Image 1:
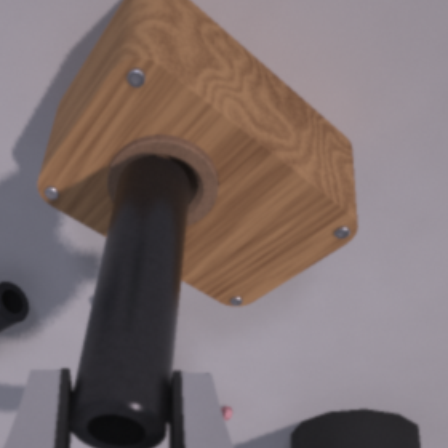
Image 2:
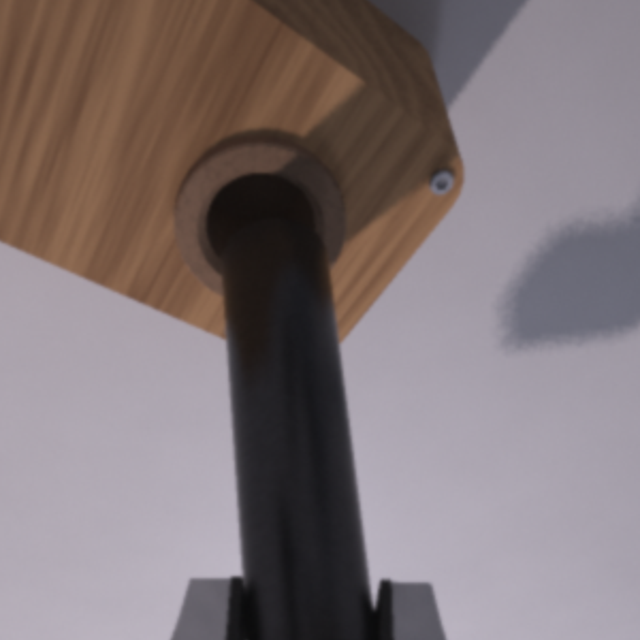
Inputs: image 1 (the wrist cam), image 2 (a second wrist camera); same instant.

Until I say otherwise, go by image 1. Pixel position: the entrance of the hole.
(161, 189)
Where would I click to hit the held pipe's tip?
(153, 189)
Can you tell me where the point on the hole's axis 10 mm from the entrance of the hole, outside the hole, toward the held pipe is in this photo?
(158, 215)
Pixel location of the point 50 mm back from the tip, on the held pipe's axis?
(133, 322)
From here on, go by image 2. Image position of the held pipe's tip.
(275, 264)
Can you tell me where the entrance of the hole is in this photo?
(261, 233)
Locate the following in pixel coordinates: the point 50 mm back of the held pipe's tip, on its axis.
(298, 498)
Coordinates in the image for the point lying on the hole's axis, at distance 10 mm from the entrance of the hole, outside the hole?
(265, 269)
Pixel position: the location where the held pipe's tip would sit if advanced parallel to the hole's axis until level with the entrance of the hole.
(273, 250)
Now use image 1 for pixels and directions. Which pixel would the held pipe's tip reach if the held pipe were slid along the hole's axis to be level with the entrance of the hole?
(155, 179)
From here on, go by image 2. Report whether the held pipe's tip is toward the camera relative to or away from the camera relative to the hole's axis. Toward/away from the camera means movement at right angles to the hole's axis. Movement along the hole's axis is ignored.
Away
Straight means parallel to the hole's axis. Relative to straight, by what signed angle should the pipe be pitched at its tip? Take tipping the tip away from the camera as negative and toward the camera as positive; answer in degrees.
-8°
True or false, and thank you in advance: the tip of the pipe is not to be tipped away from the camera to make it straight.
False
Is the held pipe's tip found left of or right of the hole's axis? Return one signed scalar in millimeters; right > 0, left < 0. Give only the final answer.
2
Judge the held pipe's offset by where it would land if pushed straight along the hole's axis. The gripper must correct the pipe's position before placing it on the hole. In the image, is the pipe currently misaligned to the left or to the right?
To the right
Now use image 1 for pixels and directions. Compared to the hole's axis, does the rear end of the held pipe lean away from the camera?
No
